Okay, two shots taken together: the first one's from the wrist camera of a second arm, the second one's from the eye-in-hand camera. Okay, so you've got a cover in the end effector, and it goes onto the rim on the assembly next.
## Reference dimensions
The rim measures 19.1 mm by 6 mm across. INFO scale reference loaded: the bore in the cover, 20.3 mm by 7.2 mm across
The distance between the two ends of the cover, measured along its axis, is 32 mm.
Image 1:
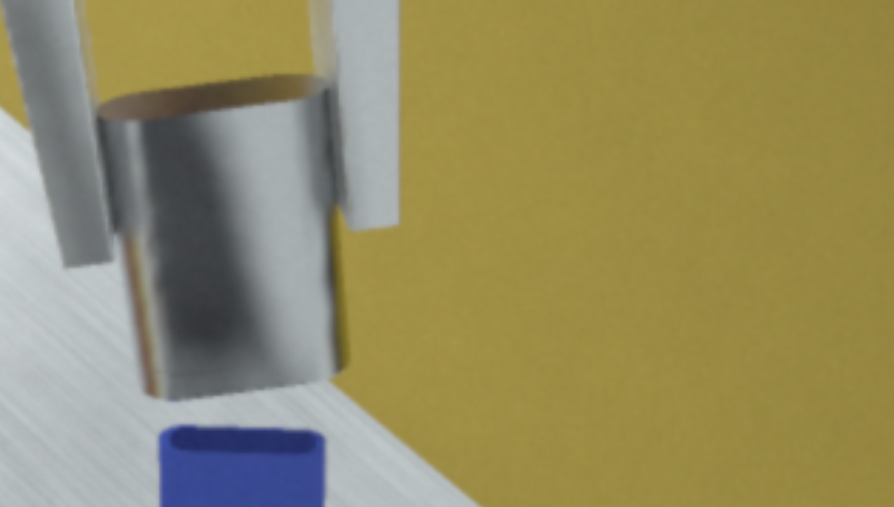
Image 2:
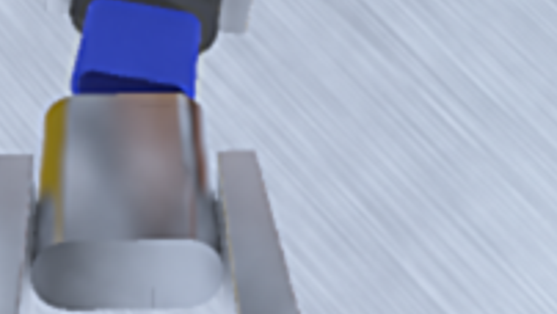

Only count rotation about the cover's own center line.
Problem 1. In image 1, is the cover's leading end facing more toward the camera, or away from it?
away
